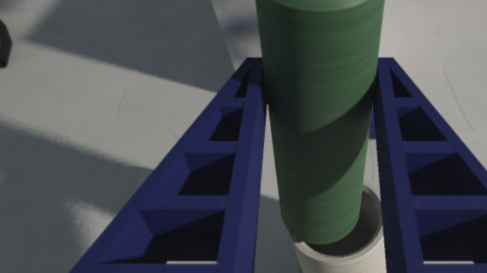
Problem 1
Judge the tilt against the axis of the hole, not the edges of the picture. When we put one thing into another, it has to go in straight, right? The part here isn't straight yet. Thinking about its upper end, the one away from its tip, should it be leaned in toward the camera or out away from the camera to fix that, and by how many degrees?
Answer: Out away from the camera, 6 degrees.
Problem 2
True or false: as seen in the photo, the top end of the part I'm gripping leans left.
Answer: False
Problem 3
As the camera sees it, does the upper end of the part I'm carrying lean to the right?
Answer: Yes
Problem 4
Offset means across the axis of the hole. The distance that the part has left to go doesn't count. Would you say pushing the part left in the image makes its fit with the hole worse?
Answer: Yes
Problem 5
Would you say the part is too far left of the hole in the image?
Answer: Yes
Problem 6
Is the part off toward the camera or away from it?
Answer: away
